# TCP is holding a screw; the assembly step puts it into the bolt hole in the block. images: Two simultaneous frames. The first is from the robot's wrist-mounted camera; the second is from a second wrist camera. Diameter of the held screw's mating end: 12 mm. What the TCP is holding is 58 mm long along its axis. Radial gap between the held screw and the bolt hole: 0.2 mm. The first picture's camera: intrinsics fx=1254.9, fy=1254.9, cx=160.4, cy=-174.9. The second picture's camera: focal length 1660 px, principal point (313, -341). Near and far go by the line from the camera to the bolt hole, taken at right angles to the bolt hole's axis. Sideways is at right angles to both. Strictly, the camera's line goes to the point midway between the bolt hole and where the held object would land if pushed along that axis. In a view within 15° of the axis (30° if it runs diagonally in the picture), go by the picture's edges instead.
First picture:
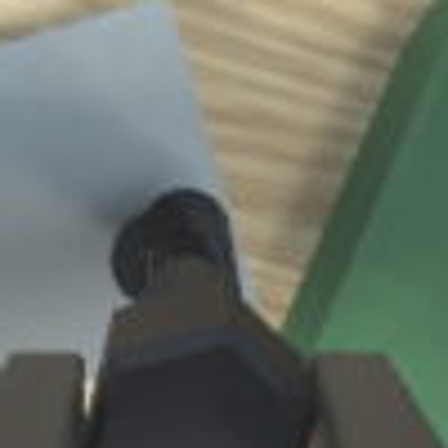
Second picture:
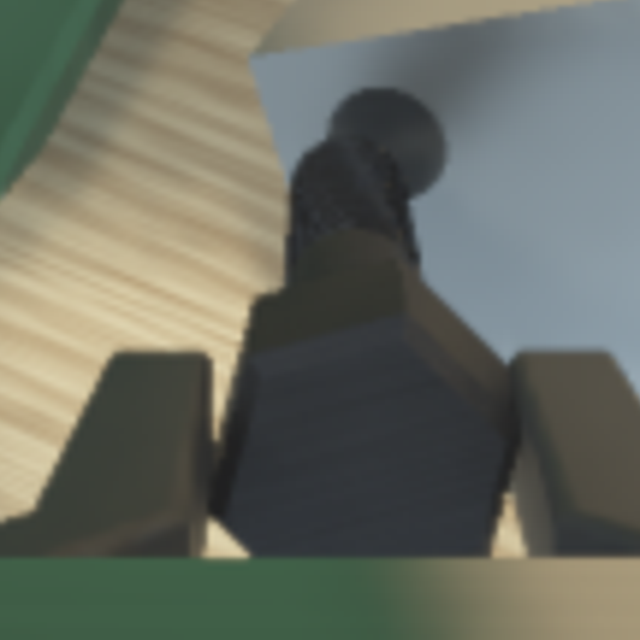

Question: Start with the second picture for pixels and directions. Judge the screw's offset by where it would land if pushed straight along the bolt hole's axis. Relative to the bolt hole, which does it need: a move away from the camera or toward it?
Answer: toward
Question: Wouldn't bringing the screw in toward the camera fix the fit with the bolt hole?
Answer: Yes
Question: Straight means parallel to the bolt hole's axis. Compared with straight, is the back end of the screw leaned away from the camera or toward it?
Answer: Toward the camera
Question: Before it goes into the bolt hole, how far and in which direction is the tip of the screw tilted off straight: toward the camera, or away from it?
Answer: 19° away from the camera
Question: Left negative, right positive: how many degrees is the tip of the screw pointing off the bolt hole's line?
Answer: -10°
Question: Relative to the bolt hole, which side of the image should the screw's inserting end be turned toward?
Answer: Right
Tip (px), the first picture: (185, 230)
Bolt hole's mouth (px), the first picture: (155, 258)
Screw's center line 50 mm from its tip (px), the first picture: (196, 407)
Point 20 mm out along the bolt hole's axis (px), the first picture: (205, 279)
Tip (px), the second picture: (347, 192)
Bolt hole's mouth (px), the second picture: (386, 144)
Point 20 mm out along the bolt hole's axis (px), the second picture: (328, 249)
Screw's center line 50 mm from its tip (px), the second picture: (362, 424)
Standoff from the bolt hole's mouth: 3.7 mm
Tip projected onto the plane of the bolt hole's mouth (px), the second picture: (358, 174)
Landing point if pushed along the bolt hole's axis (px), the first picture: (176, 227)
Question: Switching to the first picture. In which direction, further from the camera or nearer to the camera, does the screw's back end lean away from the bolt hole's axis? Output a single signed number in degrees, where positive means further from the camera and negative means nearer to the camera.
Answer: -12
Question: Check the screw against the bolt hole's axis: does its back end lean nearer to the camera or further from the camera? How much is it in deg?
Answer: Nearer, 12 degrees
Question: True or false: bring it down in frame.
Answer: True
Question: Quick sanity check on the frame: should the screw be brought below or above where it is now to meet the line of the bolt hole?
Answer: Below
